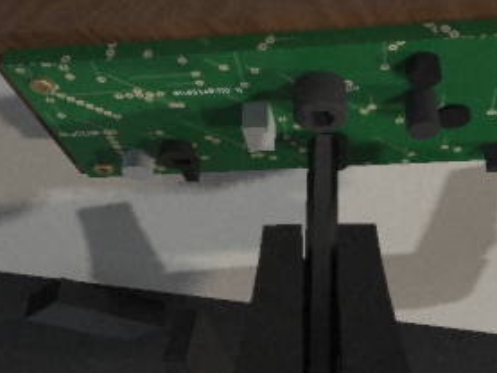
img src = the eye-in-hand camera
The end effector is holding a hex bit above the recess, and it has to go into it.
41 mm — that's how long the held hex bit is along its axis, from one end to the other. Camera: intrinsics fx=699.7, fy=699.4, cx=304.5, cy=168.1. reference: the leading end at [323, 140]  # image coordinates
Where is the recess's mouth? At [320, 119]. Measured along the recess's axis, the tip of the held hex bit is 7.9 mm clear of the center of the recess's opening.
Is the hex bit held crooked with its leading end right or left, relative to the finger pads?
Right
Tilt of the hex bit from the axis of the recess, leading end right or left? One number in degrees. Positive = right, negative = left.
0.9
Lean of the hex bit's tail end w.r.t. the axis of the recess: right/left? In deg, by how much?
Left, 0.9°
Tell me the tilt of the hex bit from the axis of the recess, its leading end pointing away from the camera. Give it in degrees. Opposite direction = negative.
3.5
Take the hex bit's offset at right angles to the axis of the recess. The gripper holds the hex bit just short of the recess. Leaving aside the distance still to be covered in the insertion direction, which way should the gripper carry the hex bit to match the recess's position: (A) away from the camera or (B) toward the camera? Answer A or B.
A
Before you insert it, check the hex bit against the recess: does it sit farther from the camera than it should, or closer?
Closer
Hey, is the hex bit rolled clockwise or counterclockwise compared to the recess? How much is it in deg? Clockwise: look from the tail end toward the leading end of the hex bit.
Clockwise, 4.9°
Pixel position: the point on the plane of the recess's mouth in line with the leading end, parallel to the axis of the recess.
[323, 102]
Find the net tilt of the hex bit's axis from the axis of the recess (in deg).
3.7°
